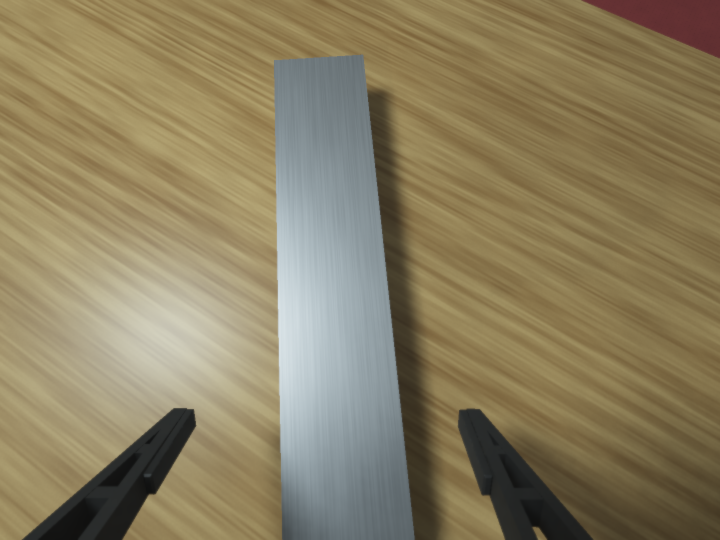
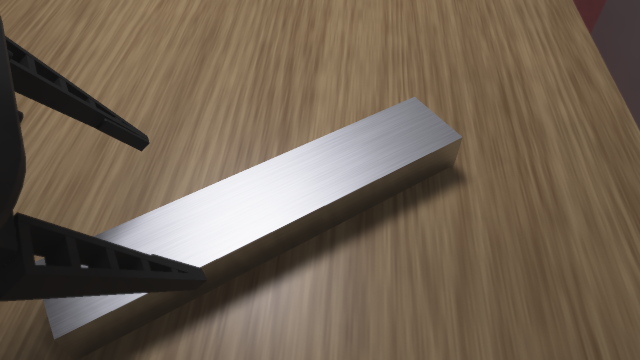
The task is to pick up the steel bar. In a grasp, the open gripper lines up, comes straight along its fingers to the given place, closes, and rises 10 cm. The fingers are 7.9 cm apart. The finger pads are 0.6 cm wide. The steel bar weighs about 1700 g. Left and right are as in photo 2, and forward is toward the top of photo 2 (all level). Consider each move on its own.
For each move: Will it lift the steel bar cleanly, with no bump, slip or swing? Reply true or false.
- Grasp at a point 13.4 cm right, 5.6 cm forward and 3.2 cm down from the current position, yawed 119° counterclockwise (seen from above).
false
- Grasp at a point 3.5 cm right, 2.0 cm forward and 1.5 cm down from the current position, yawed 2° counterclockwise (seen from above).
false
